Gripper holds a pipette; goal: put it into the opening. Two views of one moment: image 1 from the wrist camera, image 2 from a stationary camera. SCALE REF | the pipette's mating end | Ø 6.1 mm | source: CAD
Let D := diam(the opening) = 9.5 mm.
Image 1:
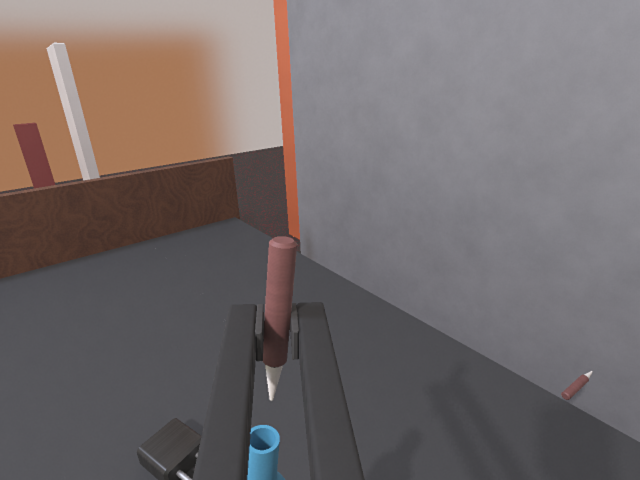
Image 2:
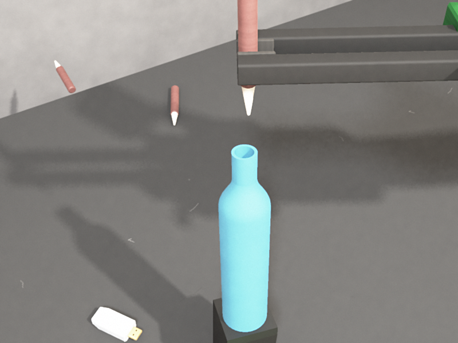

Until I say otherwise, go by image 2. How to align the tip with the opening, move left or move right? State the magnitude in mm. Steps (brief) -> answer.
Tip at (248, 114), opening at (244, 152)
Gap along the axis ≈ 19.7 mm
Pushed straight in, it lands at (248, 149)
Its miss has a component of 4.1 px right
Scale that way ≈ 2.12 px/mm
Offset = 4.1 / 2.12 = 1.9 mm
So: 1.9 mm left
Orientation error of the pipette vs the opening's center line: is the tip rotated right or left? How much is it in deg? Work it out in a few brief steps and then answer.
Tip at (248, 114)
50 mm back along its center line: (247, 8)
If it were straight, that would be at (249, 8)
The difference has a component of 1.5 px left
At about 2.5 px/mm, that's 1.5 / 2.5 = 0.6 mm
Its back end leans asin(0.6 / 50) = 1° that way, so its tip points right
So: 1° right
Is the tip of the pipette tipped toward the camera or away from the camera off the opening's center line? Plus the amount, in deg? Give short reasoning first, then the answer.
If it were straight, the pipette would be seen about 57° from end-on
It's seen about 57° from end-on
Its back end leans 57 - 57 = 0°
So: 0°
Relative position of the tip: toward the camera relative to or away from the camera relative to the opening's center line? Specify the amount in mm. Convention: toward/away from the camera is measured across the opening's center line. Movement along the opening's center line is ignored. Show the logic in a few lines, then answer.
Image 2: tip at (248, 114), opening at (244, 152)
Image 1: tip at (271, 399), opening at (262, 438)
Let g be the gap along the axis, d the offset away from image 2's camera, and s the offset to the right in image 2
s ≈ 1.9 mm
In image 2 it looks 17.2 mm out along the axis: 0.8 g + 0.6 d = 17.2
In image 1 it looks 2.2 mm across the axis (right is positive): 1.0 d - 0.01 s = 2.2
Solving: g = 19.8 mm, d = 2.2 mm
So: 2.2 mm away
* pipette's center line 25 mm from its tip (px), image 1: (276, 335)
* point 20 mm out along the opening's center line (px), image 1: (265, 394)
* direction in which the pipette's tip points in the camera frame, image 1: [-0.10, 0.94, 0.33]
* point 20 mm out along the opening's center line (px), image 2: (244, 116)
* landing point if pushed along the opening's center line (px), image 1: (268, 443)
